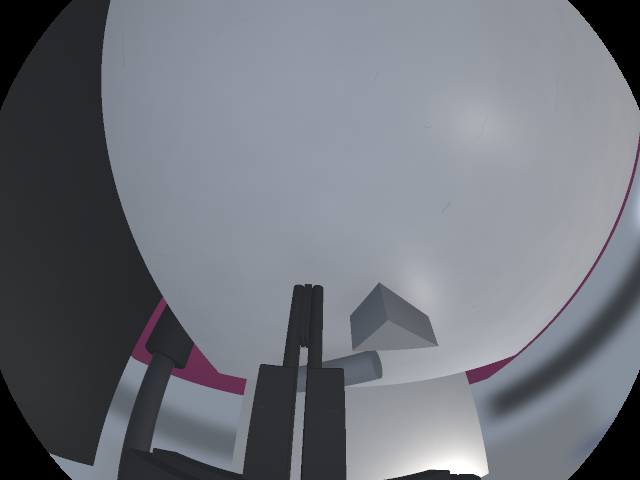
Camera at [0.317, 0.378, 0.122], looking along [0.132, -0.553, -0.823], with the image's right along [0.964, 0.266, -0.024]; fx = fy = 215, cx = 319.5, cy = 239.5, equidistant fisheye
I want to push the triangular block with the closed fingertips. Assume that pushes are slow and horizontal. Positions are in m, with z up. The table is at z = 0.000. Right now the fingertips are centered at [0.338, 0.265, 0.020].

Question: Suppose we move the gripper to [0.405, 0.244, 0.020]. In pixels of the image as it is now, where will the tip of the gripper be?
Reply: [380, 319]

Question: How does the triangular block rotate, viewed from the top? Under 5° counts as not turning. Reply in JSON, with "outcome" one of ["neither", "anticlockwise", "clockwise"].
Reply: {"outcome": "neither"}

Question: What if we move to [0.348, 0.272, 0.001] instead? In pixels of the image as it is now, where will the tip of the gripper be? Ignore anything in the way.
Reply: [325, 269]
